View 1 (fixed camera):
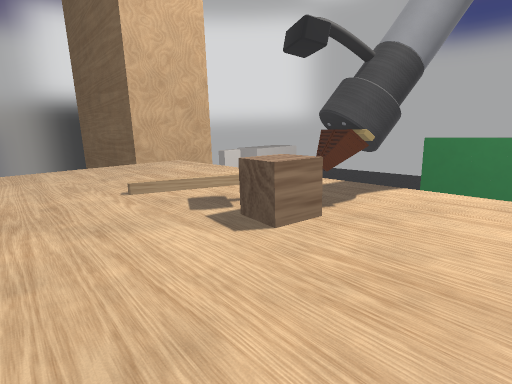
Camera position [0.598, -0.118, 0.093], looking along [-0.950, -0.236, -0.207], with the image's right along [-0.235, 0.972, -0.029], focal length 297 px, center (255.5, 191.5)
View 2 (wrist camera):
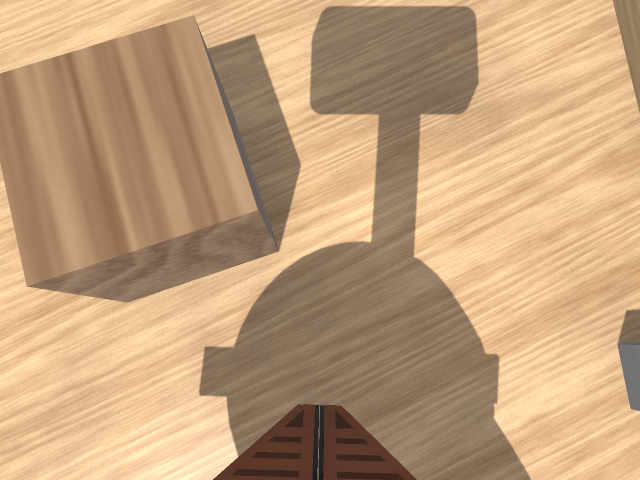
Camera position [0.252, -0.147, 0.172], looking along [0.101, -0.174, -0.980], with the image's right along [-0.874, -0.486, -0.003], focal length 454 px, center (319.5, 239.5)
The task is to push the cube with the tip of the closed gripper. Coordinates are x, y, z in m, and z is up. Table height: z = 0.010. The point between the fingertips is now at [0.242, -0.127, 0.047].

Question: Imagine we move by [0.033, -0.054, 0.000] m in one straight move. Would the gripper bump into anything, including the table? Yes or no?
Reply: Yes

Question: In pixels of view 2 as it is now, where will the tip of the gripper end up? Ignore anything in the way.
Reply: [309, 192]

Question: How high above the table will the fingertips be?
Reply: 0.037 m
